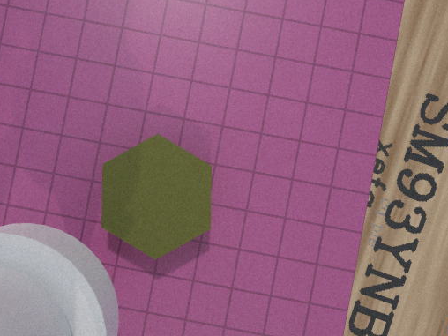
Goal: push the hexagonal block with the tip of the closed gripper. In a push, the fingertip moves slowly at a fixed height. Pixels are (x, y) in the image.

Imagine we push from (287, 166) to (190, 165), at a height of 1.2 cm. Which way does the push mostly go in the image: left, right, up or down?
left

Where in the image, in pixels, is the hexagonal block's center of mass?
(157, 195)

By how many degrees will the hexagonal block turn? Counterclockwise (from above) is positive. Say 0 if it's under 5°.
15
